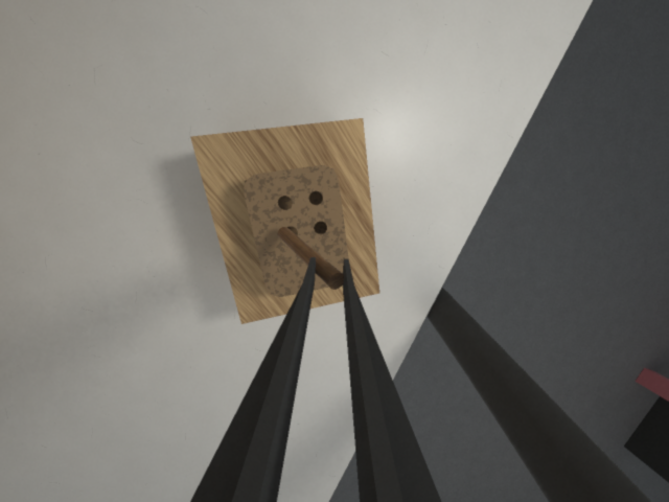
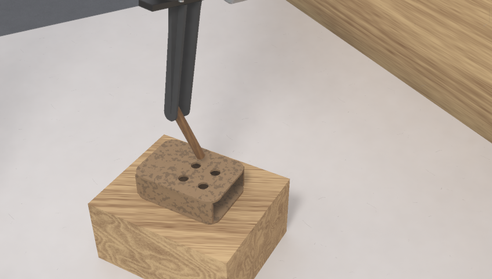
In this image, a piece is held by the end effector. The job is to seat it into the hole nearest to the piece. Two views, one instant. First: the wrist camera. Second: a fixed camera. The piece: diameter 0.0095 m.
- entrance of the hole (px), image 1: (290, 233)
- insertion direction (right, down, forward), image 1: [-0.20, -0.25, 0.95]
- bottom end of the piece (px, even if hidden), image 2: (201, 156)
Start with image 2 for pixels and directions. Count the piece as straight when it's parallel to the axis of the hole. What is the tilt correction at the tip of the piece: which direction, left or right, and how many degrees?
Left, 18°
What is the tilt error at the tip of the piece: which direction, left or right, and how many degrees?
Right, 18°
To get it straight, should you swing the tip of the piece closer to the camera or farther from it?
closer
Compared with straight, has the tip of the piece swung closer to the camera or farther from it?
farther
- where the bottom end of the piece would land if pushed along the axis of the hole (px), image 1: (283, 229)
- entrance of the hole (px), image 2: (195, 165)
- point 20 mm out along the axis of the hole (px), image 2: (195, 150)
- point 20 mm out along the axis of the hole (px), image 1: (291, 239)
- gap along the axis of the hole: 9.2 mm
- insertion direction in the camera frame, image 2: [-0.01, 0.80, 0.60]
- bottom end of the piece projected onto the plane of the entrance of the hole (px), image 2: (201, 163)
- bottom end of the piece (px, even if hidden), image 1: (283, 232)
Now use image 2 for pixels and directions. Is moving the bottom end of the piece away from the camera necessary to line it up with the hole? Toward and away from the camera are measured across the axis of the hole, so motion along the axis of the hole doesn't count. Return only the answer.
no
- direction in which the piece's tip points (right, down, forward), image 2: [0.28, 0.63, 0.72]
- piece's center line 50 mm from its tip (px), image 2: (184, 126)
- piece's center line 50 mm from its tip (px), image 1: (311, 258)
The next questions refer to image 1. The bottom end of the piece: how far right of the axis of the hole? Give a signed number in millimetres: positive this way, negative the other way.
-5.7
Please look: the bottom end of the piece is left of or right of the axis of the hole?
left
